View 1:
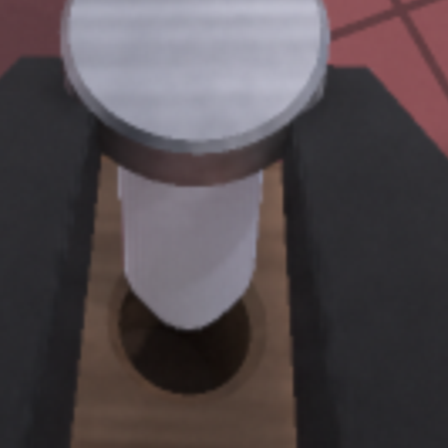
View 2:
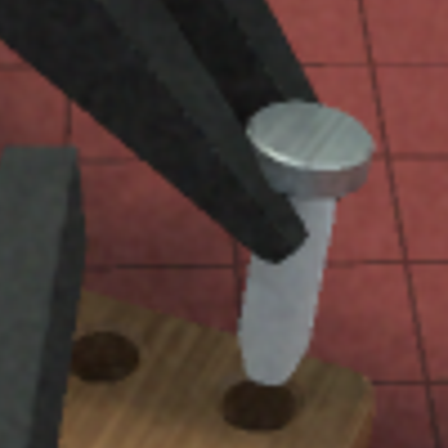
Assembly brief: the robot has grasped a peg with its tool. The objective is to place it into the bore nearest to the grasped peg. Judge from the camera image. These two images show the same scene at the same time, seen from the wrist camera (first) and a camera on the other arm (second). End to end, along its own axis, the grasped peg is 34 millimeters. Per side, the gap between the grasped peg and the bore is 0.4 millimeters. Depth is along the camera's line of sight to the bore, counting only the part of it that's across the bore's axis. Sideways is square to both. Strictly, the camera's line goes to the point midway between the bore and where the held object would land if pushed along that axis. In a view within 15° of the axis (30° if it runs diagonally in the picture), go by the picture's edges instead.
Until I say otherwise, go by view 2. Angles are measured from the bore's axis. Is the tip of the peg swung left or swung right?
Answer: It's swung left.

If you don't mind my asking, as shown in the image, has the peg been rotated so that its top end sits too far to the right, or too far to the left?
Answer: Its top end sits 6.3° too far to the right.

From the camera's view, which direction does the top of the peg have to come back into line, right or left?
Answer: Left

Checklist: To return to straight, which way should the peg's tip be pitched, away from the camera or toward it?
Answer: The tip should be pitched 7.6° away from the camera.

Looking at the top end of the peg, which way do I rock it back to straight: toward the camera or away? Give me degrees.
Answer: Toward the camera, 7.6°

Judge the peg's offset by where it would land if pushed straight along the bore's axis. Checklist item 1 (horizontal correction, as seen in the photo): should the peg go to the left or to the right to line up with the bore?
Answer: Left

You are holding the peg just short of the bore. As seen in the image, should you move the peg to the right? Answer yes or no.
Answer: No
